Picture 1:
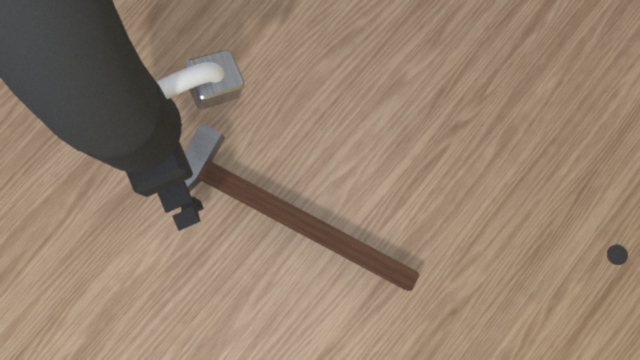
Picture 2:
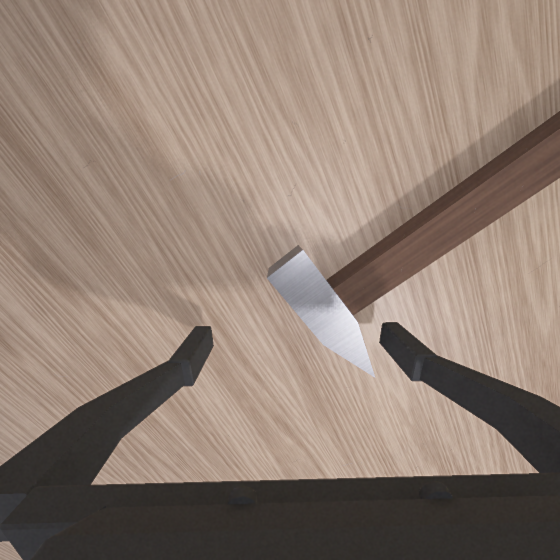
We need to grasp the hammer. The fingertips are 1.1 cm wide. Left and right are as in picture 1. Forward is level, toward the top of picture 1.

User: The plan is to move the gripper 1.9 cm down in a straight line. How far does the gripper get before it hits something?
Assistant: About 1.3 cm
